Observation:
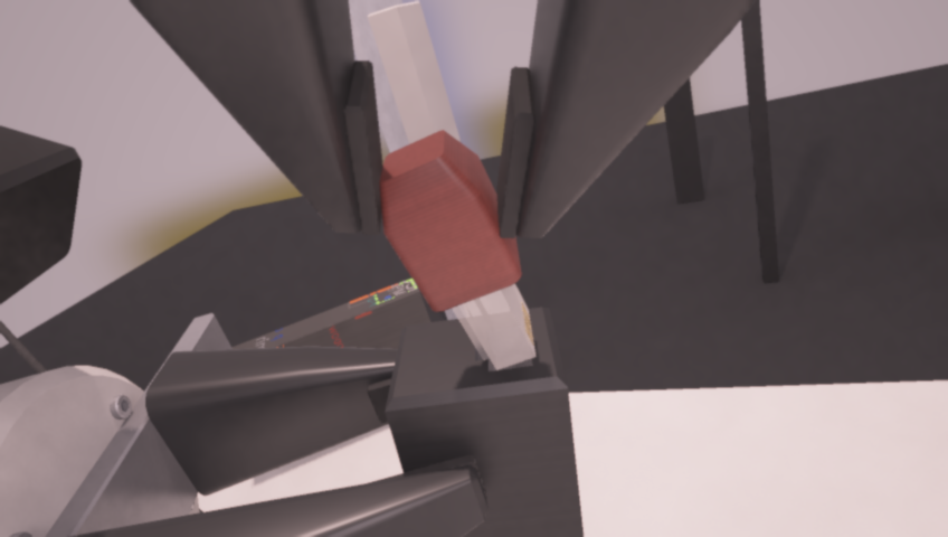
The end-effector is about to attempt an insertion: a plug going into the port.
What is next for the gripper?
Swing the plug's tail end 16 degrees right and 7 degrees away from the camera, pivoting on its leading end. Shift the plug 1.0 mm left and 3.0 mm away from the camera. Then slide it straight in.
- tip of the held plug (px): x=513, y=339
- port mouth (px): x=508, y=346
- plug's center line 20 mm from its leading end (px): x=462, y=245
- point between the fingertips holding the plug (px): x=440, y=213
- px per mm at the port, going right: 5.8
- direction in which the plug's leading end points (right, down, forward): [0.41, 0.75, 0.52]
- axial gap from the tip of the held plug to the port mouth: 3.3 mm
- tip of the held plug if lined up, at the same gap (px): x=506, y=330
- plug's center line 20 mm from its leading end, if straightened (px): x=496, y=228
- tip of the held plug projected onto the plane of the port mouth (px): x=516, y=356
